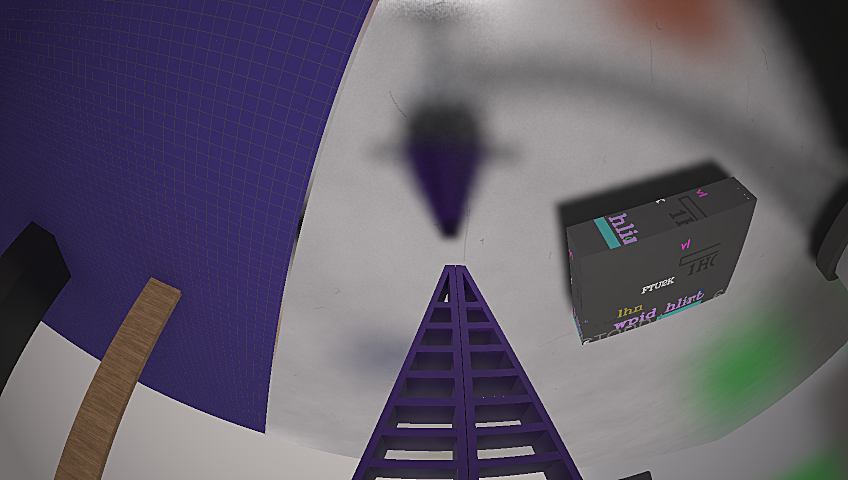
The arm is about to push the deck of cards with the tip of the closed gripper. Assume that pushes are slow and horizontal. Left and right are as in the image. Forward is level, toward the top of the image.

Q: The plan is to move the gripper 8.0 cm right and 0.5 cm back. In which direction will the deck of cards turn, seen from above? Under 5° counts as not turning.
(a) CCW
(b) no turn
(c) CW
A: b

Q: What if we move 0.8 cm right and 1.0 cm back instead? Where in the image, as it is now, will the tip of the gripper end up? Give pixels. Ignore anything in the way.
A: (472, 293)

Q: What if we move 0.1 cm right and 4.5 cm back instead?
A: (449, 341)

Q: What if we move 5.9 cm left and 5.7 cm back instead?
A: (333, 349)

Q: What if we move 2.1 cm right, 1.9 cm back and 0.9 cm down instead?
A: (497, 292)

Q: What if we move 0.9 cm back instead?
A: (452, 292)

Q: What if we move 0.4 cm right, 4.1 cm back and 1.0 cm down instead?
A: (456, 319)
